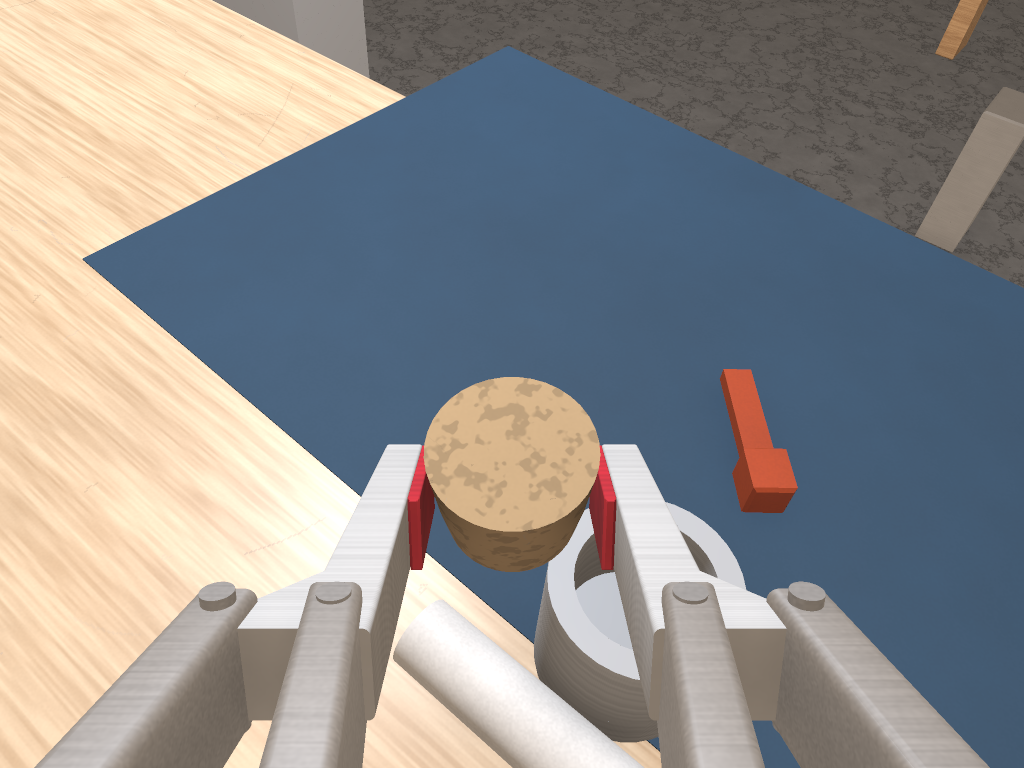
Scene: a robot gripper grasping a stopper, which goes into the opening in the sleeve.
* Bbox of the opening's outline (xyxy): [574, 519, 720, 653]
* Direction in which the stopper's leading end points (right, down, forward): [0.00, 0.56, 0.83]
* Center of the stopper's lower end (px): (511, 509)
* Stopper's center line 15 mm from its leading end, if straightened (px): (516, 469)
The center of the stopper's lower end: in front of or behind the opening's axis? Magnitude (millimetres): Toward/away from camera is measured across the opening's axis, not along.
Behind, 2.6 mm
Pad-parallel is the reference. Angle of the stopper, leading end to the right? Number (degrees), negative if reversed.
0.0
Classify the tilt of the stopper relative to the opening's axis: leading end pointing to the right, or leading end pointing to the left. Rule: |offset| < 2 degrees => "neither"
neither
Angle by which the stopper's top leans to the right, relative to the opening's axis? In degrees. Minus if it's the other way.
-1.3
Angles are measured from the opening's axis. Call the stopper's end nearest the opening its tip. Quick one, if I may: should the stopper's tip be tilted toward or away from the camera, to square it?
Toward
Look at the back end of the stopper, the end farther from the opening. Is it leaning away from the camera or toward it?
Toward it
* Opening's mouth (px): (646, 582)
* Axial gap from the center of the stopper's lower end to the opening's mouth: 10.5 mm
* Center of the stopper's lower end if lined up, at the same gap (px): (656, 558)
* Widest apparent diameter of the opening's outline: 151 px
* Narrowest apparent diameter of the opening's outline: 128 px
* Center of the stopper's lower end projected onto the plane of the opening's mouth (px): (509, 534)
